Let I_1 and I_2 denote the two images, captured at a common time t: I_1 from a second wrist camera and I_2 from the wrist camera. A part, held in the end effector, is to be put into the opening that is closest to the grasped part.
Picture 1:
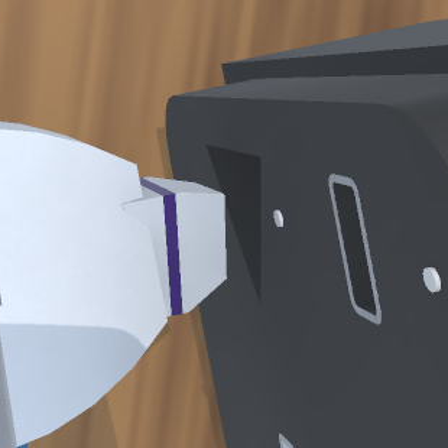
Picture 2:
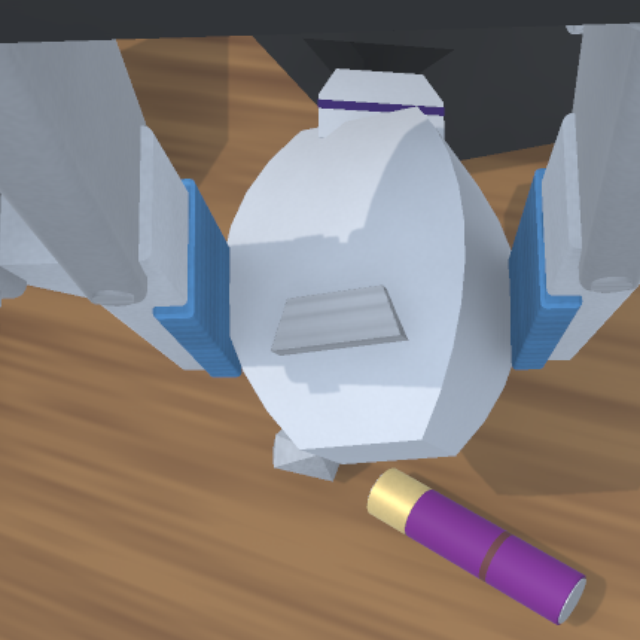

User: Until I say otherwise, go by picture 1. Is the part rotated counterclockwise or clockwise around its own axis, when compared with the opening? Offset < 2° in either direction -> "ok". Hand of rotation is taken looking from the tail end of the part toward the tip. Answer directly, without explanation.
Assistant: ok

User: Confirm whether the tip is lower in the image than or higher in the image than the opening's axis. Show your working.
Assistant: Tip at (214, 218), opening at (240, 202)
Gap along the axis ≈ 4.2 mm
Pushed straight in, it lands at (245, 212)
Its miss has a component of 10.0 px toward the bottom of the picture
Scale that way ≈ 7.52 px/mm
Offset = 10.0 / 7.52 = 1.3 mm
Answer: lower

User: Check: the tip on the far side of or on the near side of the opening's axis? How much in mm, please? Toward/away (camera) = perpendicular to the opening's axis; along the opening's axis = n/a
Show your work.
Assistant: Picture 1: tip at (214, 218), opening at (240, 202)
Picture 2: tip at (376, 84), opening at (373, 67)
Let g be the gap along the axis, d the offset away from picture 1's camera, and s the offset downward in picture 1
s ≈ 1.3 mm
In picture 1 it looks 3.7 mm out along the axis: 0.97 g + 0.26 d = 3.7
In picture 2 it looks 0.4 mm across the axis (right is positive): 0.55 d + 0.84 s = 0.4
Solving: g = 4.2 mm, d = -1.3 mm
Answer: near side, 1.3 mm
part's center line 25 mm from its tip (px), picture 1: (31, 255)
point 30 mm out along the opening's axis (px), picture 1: (23, 246)
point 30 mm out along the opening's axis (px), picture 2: (374, 233)
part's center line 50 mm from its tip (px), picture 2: (378, 372)
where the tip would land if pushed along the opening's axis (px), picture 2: (376, 62)
